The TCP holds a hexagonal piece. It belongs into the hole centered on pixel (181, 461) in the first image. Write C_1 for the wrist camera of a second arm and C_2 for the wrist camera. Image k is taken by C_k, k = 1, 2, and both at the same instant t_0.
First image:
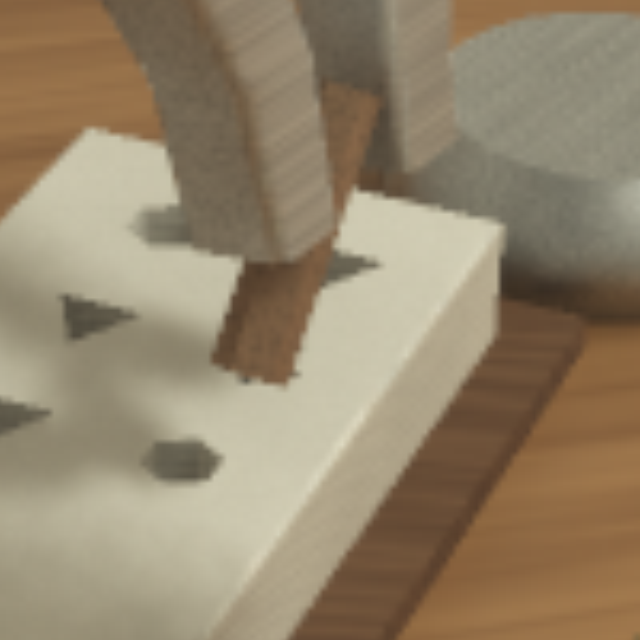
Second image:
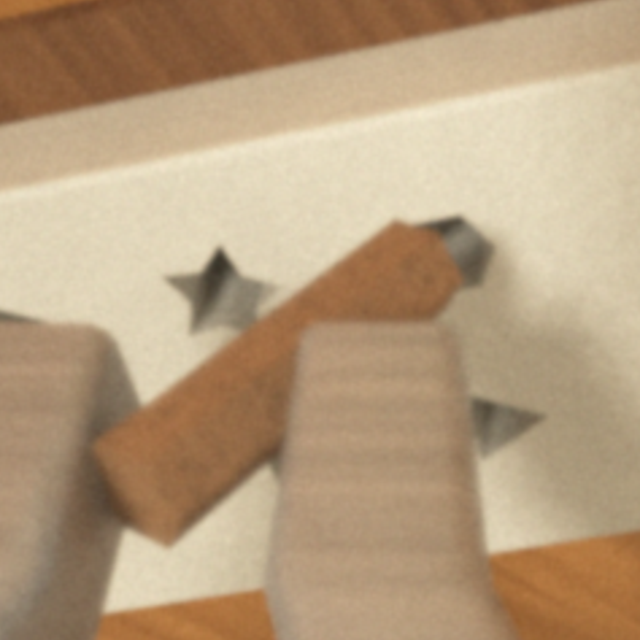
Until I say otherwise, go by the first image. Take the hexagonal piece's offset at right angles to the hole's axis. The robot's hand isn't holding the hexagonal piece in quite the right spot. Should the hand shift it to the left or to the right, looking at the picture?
It should shift it to the left.
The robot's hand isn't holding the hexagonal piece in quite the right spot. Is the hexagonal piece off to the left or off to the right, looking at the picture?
It's off to the right.
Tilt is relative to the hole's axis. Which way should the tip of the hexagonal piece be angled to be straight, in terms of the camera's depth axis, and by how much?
Away from the camera, 28°
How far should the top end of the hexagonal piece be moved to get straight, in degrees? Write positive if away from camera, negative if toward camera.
-28°
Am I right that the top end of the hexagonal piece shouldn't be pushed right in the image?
Yes
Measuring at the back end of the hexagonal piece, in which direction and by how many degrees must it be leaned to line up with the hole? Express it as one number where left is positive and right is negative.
+17°
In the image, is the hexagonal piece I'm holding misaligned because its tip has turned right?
No
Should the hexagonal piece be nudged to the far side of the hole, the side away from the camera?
Yes
